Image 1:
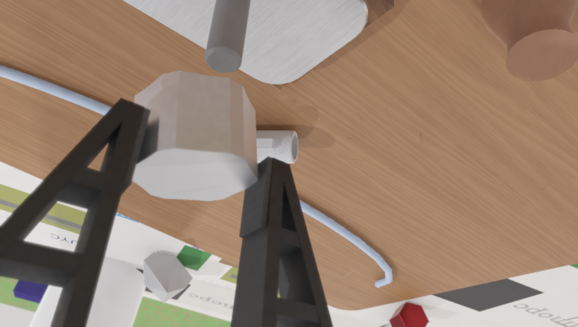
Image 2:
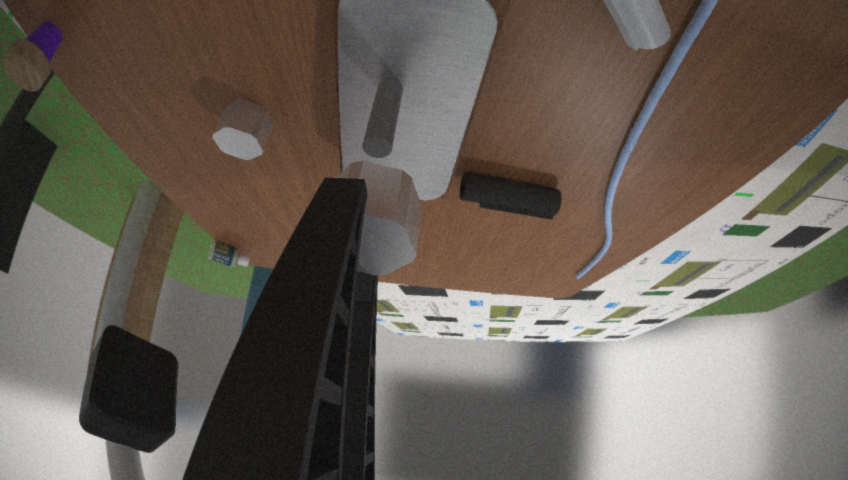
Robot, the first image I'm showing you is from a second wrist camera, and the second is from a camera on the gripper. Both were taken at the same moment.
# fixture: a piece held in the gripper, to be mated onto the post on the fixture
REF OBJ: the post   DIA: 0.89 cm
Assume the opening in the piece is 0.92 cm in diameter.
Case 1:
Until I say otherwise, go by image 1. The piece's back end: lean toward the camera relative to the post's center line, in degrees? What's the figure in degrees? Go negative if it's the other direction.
-2
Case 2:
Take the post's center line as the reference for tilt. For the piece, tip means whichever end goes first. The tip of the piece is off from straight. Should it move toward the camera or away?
away
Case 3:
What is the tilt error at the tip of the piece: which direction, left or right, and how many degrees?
Left, 8°
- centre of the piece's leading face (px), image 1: (196,106)
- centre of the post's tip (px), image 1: (222,62)
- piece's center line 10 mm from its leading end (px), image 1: (195,146)
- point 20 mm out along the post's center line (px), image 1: (210,131)
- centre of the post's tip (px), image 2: (376,149)
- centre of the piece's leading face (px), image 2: (374,196)
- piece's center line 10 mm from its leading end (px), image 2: (368,223)
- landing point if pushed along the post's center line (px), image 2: (382,158)
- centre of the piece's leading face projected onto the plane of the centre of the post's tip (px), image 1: (206,58)
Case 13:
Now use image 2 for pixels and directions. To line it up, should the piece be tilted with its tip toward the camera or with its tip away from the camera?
Tilt it 8° with its tip toward the camera.
